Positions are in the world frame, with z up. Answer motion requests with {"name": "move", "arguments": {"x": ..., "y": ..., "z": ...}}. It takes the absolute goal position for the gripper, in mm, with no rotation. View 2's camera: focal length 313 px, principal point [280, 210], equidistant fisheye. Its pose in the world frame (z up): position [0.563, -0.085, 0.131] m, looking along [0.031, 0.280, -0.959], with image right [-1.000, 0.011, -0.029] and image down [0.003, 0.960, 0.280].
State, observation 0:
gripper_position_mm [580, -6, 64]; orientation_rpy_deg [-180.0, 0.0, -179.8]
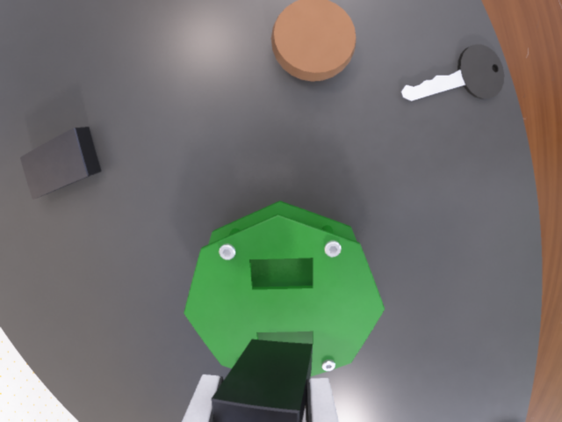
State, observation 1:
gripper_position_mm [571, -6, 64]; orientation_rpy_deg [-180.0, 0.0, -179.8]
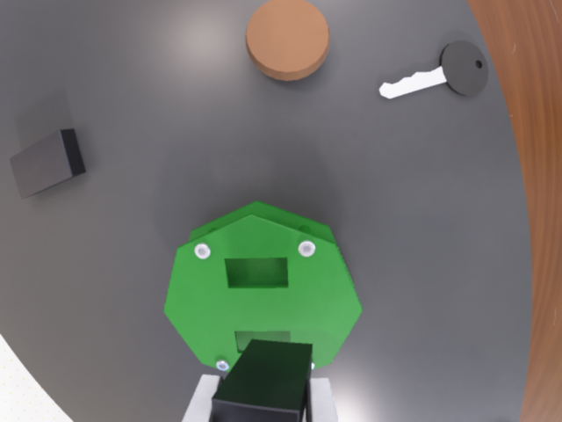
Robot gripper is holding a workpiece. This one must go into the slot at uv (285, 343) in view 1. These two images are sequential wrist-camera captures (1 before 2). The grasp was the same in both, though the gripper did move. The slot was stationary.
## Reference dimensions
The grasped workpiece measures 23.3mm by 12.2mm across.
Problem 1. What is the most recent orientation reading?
[-180.0, 0.0, -179.8]
